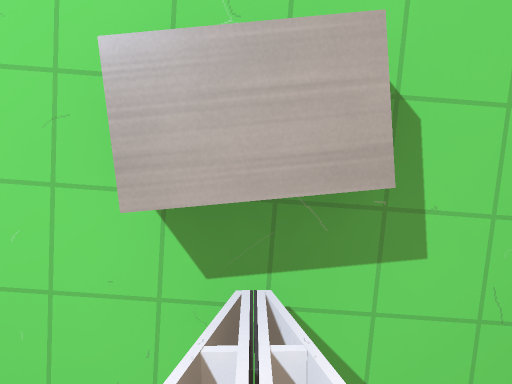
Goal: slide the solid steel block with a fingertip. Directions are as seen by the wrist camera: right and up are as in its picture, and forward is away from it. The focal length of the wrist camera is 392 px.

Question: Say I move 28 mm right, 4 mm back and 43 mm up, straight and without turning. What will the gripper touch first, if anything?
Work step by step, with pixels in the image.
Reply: Path of the gripper's tip: (253, 316) to (367, 144)
Height above the table: 7 mm to 7 mm
After 31 mm, a finger hits the solid steel block at (294, 196).
Answer: The solid steel block
